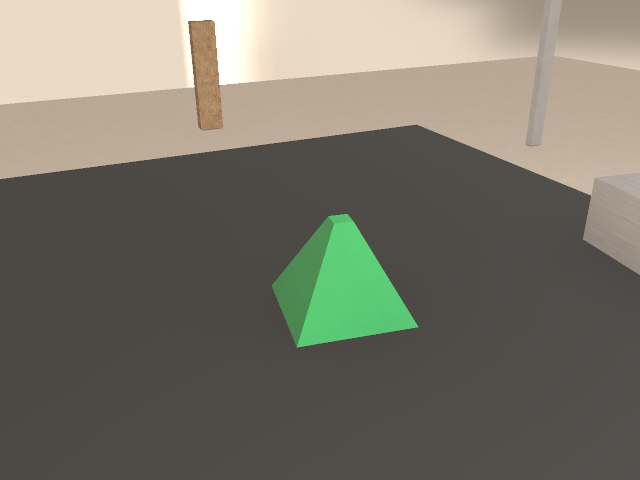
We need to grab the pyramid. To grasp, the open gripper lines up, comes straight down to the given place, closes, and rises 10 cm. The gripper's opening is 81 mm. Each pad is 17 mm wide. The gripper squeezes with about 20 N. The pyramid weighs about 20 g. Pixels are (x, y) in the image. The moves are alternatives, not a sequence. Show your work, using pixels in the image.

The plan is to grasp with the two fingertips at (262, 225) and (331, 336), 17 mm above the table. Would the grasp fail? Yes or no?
Way in: clear.
The fingers overlap it by 5 mm from their tips.
They meet a corner or a slope.
That's too steep for friction to hold.
Answer: Yes

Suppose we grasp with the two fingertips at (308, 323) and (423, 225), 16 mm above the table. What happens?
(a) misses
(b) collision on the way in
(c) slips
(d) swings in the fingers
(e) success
Way in: clear.
The fingers overlap it by 17 mm from their tips.
They meet a corner or a slope.
That's too steep for friction to hold.
Answer: c
